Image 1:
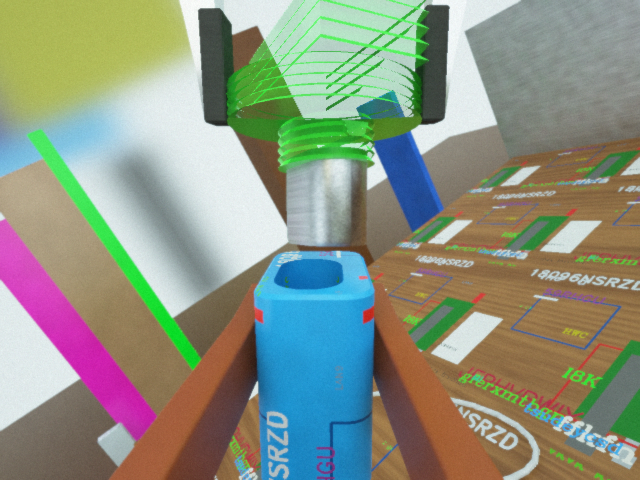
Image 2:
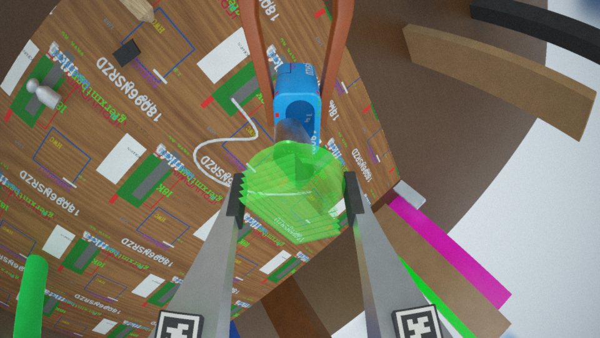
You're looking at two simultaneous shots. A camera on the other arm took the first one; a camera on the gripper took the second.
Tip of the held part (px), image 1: (325, 243)
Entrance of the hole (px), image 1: (310, 272)
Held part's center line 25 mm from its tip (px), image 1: (324, 154)
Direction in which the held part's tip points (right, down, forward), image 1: [0.01, 1.00, 0.04]
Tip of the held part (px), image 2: (293, 134)
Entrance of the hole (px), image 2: (300, 122)
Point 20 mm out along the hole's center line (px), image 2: (301, 141)
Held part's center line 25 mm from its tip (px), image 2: (294, 166)
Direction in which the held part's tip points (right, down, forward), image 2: [-0.03, -0.78, 0.63]
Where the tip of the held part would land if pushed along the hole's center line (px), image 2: (293, 128)
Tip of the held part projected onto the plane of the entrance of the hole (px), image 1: (325, 267)

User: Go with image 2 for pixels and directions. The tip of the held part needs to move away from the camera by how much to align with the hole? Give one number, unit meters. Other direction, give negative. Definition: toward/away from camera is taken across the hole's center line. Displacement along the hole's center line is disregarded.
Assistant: -0.0043

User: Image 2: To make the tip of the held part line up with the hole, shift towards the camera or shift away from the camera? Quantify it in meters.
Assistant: 0.0043 m towards

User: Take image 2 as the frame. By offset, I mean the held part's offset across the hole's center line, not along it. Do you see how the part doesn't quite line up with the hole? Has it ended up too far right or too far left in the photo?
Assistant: It's ended up too far left.

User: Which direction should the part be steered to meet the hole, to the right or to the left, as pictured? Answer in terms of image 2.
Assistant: It should be steered to the right.

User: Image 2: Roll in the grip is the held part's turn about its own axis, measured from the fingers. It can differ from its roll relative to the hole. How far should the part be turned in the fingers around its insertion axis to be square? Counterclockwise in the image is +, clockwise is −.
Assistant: -26.4°

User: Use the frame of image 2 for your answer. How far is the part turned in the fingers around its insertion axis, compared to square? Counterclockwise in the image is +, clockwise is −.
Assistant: 26.4°

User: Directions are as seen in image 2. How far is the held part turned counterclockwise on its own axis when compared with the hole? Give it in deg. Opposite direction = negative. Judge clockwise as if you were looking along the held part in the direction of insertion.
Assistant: 26.5

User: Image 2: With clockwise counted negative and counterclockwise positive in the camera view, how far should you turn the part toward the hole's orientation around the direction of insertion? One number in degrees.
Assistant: -26.5°

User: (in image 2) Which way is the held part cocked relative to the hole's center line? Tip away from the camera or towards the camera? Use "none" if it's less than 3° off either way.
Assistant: Towards

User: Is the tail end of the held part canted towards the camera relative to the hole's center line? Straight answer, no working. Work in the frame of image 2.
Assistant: No

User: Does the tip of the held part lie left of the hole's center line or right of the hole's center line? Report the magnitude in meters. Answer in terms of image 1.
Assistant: 0.0043 m right

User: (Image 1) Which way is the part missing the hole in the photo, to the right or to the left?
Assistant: It's missing it to the right.
